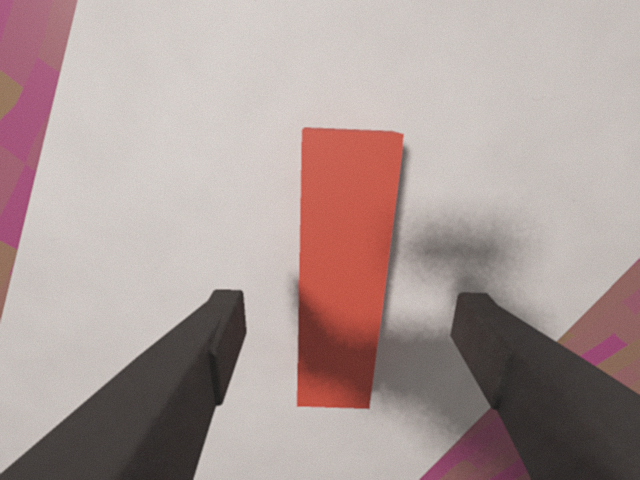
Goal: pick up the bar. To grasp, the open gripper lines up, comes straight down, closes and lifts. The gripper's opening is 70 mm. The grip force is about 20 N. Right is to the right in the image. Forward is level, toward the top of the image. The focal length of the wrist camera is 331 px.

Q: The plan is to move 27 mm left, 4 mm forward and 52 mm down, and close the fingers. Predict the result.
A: A finger hits the bar on the way in.
